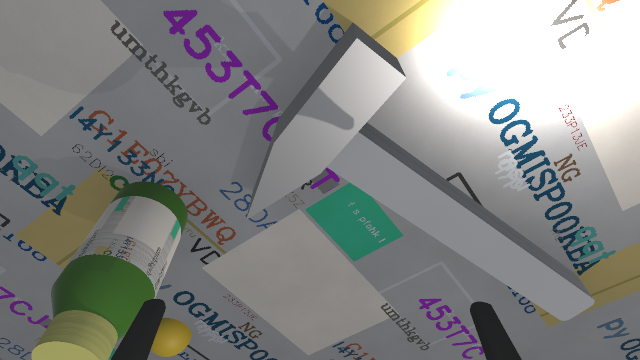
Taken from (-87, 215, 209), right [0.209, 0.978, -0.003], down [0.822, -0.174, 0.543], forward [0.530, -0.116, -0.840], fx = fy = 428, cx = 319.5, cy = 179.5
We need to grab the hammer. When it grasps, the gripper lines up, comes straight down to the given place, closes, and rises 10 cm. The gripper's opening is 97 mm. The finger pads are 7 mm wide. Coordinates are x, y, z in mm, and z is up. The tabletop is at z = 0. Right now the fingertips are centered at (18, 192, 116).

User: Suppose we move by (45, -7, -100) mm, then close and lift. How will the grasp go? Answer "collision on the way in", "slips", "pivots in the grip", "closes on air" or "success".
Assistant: collision on the way in
